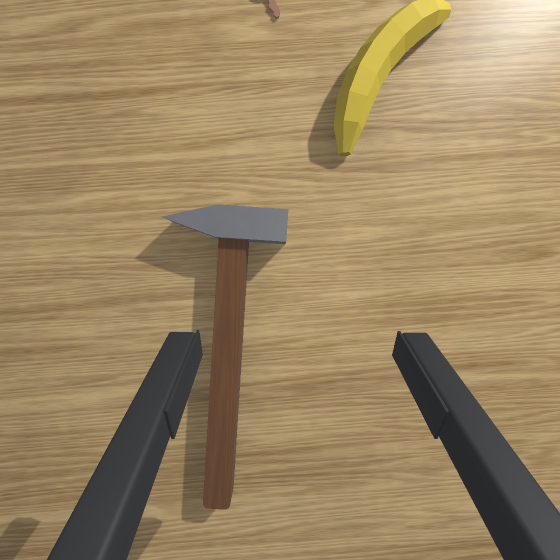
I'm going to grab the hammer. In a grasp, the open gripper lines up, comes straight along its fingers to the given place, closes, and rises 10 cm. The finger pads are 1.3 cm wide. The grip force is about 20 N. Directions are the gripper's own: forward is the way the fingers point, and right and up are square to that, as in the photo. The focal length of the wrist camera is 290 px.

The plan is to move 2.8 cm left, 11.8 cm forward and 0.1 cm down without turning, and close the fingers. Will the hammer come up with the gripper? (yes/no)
yes

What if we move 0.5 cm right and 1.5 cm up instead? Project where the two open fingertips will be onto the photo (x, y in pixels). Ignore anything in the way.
(210, 310) and (415, 311)

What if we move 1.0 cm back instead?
(194, 360) and (404, 360)

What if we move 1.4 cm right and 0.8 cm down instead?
(236, 358) and (423, 358)

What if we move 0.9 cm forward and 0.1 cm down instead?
(206, 330) and (386, 330)

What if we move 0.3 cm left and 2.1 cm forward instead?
(205, 313) and (372, 313)

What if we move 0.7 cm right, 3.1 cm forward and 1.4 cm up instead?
(227, 277) and (390, 278)

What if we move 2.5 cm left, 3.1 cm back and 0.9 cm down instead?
(104, 426) and (347, 426)
